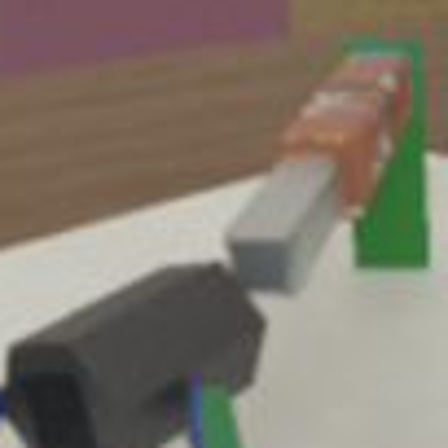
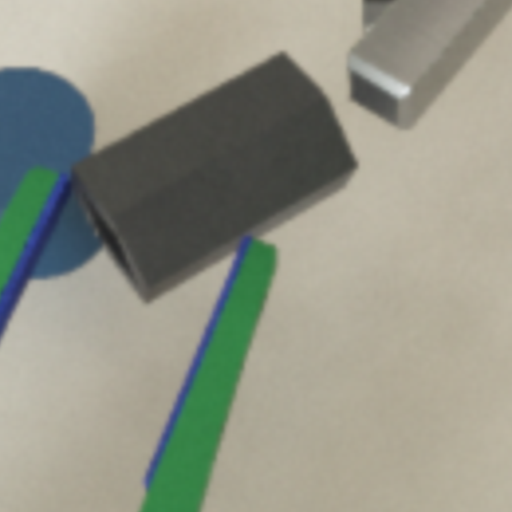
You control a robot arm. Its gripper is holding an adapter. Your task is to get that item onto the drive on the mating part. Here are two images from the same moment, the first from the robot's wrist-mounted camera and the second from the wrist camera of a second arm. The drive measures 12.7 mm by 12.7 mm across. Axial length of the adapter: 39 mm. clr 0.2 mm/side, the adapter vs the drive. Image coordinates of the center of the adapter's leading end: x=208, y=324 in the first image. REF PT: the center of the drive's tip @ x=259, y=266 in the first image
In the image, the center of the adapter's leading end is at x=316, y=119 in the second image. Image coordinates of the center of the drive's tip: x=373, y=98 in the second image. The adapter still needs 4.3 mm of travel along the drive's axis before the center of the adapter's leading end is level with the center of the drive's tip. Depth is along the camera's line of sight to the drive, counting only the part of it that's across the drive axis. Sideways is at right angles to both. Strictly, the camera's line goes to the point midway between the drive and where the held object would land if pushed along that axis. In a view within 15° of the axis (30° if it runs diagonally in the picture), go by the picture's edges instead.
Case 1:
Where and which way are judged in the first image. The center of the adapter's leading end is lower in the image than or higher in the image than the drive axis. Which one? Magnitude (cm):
1.0 cm lower
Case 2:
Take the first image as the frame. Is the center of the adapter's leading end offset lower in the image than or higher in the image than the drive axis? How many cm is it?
1.0 cm lower
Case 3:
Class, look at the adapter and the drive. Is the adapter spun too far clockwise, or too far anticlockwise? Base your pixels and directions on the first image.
anticlockwise
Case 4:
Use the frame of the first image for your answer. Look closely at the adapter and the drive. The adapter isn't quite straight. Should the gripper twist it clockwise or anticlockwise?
clockwise
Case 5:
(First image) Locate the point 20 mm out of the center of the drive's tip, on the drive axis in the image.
x=229, y=311
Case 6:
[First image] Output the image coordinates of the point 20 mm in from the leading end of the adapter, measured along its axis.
x=136, y=367
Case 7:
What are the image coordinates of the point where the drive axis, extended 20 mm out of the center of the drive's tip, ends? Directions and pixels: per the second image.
x=298, y=186
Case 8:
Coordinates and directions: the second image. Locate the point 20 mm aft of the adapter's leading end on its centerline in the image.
x=212, y=178
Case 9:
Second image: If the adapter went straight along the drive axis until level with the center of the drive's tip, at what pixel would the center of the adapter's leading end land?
x=331, y=101
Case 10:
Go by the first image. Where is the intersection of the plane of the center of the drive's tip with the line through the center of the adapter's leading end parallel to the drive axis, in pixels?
x=215, y=314
